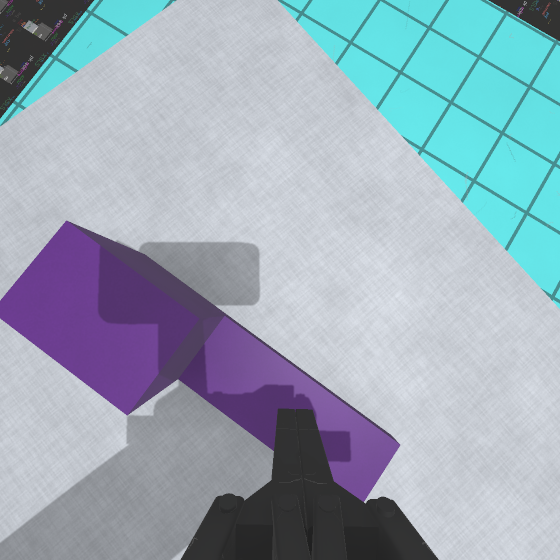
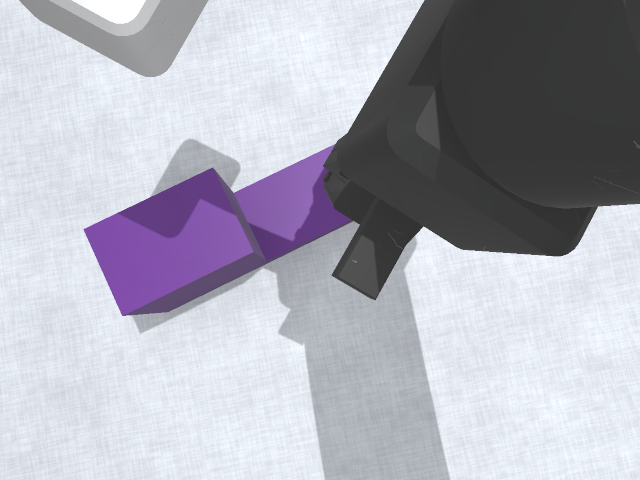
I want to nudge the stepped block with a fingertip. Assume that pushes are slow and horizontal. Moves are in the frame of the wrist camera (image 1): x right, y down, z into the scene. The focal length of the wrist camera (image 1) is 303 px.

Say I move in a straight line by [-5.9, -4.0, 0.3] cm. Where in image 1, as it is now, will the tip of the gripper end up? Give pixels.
[155, 336]

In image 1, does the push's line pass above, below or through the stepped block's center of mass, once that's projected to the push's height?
Through it

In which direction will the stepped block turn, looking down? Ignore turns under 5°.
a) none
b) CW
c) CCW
a
